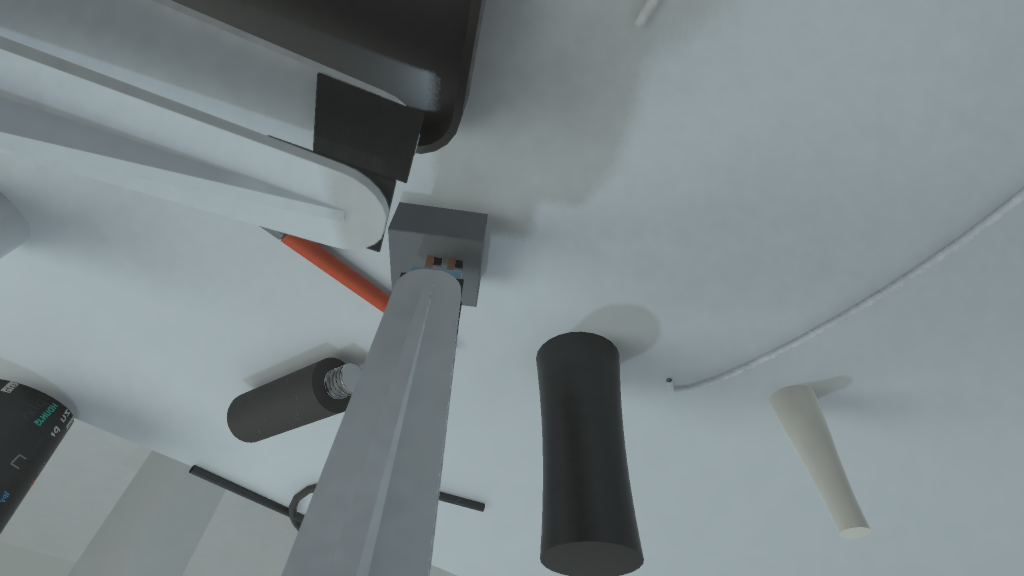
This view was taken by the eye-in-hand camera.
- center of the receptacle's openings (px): (447, 263)
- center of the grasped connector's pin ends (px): (441, 259)
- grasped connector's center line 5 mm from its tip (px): (439, 267)
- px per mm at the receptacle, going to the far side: 2.0
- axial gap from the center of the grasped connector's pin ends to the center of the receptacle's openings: 0 mm
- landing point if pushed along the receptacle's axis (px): (441, 258)
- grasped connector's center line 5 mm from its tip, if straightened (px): (439, 267)

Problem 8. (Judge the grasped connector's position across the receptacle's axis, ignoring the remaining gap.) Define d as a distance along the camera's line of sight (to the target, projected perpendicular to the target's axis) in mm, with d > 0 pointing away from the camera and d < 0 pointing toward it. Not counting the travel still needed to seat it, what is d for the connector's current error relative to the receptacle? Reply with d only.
-2

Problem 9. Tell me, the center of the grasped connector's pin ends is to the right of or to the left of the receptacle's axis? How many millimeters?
2 mm left

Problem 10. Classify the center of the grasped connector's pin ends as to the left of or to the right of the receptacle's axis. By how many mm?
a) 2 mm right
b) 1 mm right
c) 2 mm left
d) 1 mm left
c

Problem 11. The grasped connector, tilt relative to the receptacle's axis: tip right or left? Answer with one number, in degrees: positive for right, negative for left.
-1.0

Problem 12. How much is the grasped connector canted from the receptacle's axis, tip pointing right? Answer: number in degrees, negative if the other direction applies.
-1.0

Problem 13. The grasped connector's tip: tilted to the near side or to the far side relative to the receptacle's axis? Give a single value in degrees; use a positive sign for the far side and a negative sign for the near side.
1.8
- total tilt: 2.1 degrees
